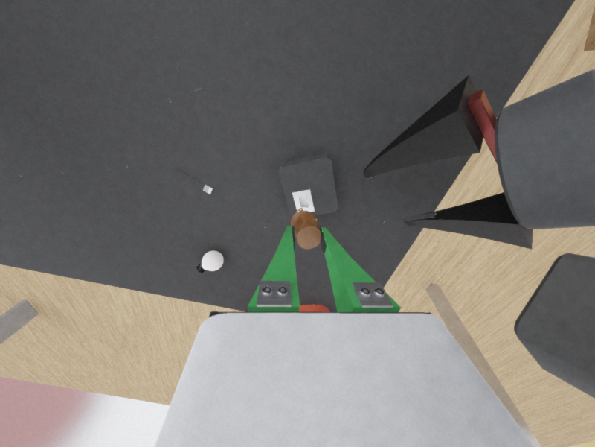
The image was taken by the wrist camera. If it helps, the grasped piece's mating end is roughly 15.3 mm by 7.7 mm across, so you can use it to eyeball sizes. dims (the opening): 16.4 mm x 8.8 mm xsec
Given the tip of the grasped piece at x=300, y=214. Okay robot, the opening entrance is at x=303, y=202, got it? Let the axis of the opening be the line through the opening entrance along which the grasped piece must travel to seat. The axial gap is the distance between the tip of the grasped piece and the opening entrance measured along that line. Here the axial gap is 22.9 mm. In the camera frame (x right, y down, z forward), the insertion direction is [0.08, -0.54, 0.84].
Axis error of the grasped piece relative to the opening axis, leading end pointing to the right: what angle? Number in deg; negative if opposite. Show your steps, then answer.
Leading end at x=300, y=214
30 mm back along its center line: x=305, y=228
If it were straight, that would be at x=298, y=229
The difference has a component of 7.1 px to the right
At about 1.05 px/mm, that's 7.1 / 1.05 = 6.8 mm
Its rear end leans asin(6.8 / 30) = 13° that way, so its leading end points to the left
Answer: -13

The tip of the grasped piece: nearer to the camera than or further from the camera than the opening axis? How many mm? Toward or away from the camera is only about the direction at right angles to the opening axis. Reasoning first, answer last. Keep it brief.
Leading end at x=300, y=214, opening at x=303, y=202
Gap along the axis ≈ 22.9 mm
Pushed straight in, it lands at x=301, y=204
Its miss has a component of 2.6 px further from the camera
Scale that way ≈ 0.76 px/mm
Offset = 2.6 / 0.76 = 3.4 mm
Answer: 3.4 mm further

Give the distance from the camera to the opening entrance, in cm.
23.7 cm

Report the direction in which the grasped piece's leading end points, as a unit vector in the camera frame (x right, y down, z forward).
[-0.16, -0.48, 0.86]
